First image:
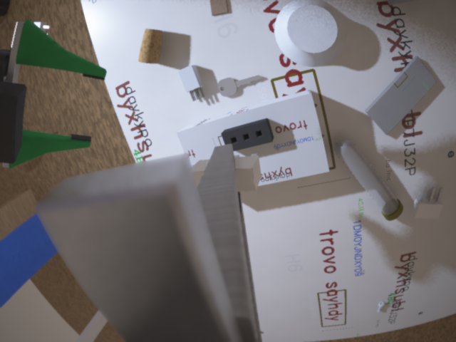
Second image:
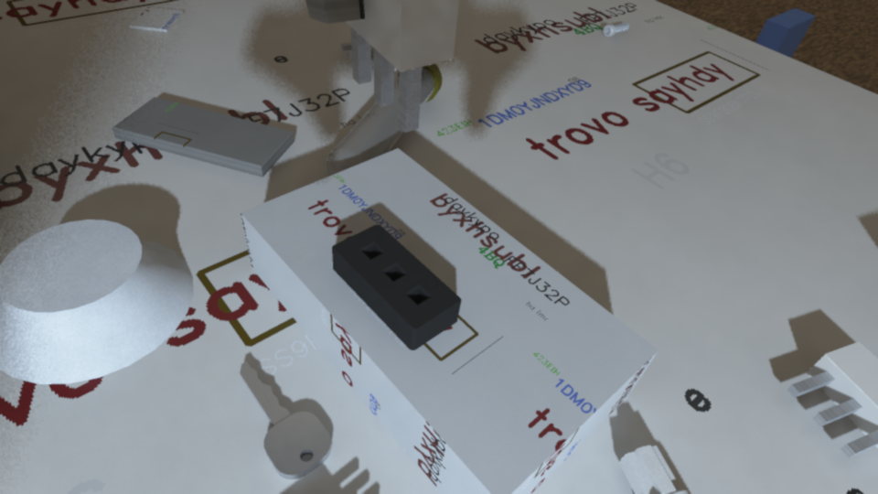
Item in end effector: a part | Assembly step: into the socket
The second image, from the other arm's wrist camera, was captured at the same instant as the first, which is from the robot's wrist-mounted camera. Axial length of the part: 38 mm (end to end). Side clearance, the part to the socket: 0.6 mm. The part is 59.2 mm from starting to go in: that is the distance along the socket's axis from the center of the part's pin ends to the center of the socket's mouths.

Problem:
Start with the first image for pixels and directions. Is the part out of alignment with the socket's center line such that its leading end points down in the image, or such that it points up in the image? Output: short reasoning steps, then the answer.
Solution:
Leading end at (237, 157)
10 mm back along its center line: (233, 162)
If it were straight, that would be at (233, 163)
The difference has a component of 0.5 px up in the image
At about 1.46 px/mm, that's 0.5 / 1.46 = 0.3 mm
Its back end leans asin(0.3 / 10) = 2° that way, so its leading end points down in the image
=> Down
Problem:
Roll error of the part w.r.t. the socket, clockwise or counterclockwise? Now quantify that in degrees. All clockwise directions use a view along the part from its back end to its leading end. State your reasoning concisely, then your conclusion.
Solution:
Across its leading end, its midline runs from (217, 159) to (257, 156)
Matched to the socket, that would run from (218, 162) to (256, 153)
So it's rolled about 9° clockwise
=> Clockwise, 9°
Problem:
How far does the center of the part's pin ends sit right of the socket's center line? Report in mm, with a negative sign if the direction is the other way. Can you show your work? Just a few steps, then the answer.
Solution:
Leading end at (237, 157), socket at (246, 137)
Gap along the axis ≈ 59.2 mm
Pushed straight in, it lands at (252, 133)
Its miss has a component of 5.6 px right
Scale that way ≈ 1.11 px/mm
Offset = 5.6 / 1.11 = 5.0 mm
=> 5.0
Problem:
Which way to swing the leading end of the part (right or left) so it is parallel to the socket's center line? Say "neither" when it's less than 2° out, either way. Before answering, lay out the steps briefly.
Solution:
Leading end at (237, 157)
10 mm back along its center line: (233, 162)
If it were straight, that would be at (233, 163)
The difference has a component of 0.2 px left
At about 1.55 px/mm, that's 0.2 / 1.55 = 0.1 mm
Its back end leans asin(0.1 / 10) = 1° that way, so its leading end points right
=> neither
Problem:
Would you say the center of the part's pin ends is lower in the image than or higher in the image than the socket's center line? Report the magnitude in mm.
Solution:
Higher, 3.8 mm
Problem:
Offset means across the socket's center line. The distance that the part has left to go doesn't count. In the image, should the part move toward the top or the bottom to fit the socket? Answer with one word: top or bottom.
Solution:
bottom
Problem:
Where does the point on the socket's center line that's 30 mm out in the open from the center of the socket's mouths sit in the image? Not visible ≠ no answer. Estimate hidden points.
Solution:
(239, 148)
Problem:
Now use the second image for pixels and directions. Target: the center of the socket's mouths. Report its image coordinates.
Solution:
(394, 272)
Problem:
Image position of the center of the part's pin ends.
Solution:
(384, 102)
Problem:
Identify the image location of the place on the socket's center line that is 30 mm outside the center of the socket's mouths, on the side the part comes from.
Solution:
(399, 201)
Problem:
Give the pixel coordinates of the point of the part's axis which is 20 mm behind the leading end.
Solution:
(384, 23)
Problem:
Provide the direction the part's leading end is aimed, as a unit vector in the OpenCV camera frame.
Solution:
[-0.08, 0.69, 0.72]
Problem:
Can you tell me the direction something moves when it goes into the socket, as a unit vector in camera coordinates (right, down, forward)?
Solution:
[-0.10, 0.71, 0.70]
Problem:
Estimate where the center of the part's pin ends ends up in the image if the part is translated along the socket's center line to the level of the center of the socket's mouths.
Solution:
(378, 263)
